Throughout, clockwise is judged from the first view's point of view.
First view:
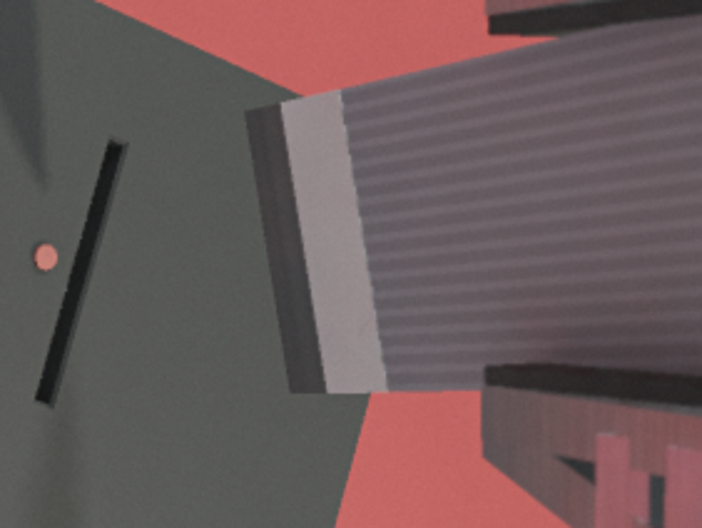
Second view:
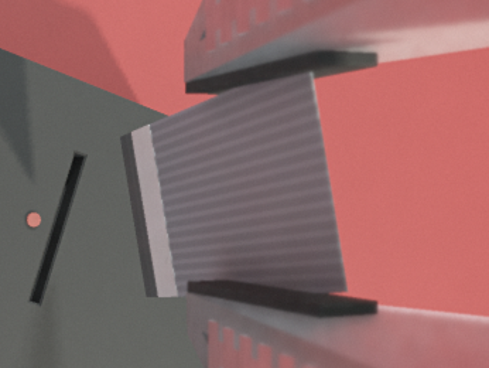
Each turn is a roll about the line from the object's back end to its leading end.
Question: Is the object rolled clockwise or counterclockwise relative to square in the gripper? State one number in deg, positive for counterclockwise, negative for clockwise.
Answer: +7
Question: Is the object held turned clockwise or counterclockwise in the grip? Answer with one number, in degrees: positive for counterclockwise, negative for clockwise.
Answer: +7
